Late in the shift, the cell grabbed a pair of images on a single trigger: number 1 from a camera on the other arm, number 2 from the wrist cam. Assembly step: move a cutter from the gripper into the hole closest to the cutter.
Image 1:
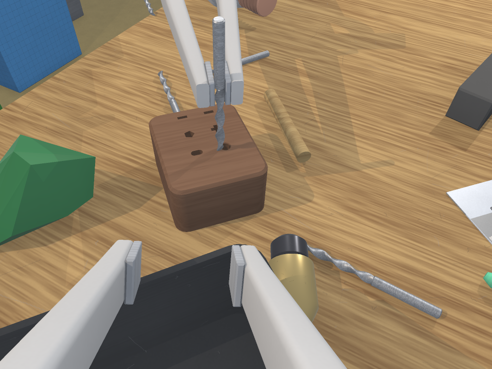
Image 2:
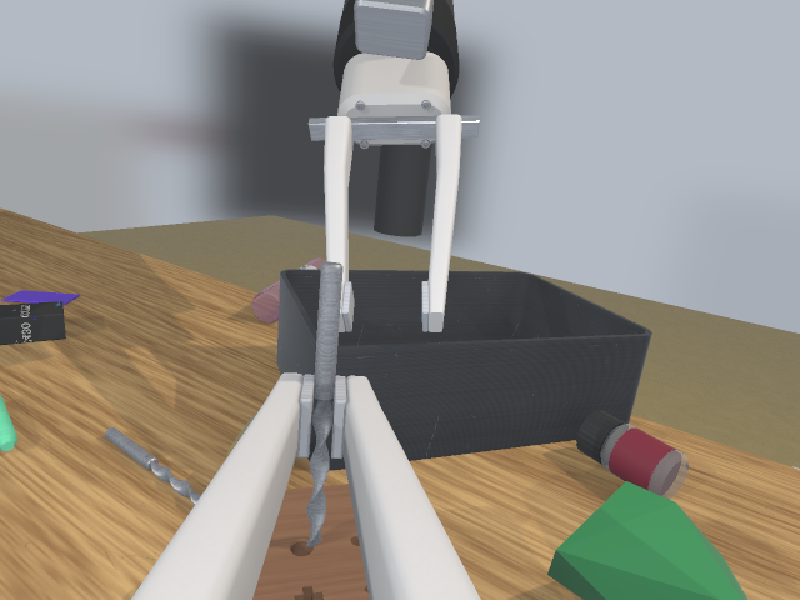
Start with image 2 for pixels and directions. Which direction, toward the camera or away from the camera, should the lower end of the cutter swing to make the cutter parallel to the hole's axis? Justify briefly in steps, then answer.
If it were straight, the cutter would be seen about 48° from end-on
It's seen about 52° from end-on
Its rear end leans 52 - 48 = 4° away from the camera, so its lower end points toward the camera
So: away
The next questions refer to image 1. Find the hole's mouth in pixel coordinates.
(225, 146)
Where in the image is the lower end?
(220, 148)
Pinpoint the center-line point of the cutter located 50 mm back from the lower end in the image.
(219, 66)
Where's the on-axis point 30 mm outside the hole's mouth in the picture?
(224, 98)
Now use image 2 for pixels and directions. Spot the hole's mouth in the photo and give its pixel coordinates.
(301, 547)
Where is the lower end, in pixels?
(314, 542)
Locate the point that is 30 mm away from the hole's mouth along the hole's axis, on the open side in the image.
(308, 441)
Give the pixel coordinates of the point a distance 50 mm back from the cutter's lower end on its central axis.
(326, 353)
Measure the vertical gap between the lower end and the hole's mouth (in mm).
0.3 mm
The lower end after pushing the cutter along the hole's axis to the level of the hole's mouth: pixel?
(314, 543)
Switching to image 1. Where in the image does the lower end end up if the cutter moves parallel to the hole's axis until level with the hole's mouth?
(220, 148)
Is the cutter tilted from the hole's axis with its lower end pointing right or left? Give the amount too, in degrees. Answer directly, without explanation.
left, 1°
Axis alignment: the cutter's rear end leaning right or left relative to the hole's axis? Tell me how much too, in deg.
right, 1°
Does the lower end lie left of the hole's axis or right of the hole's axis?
left
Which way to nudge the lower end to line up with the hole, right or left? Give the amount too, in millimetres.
right, 2.8 mm
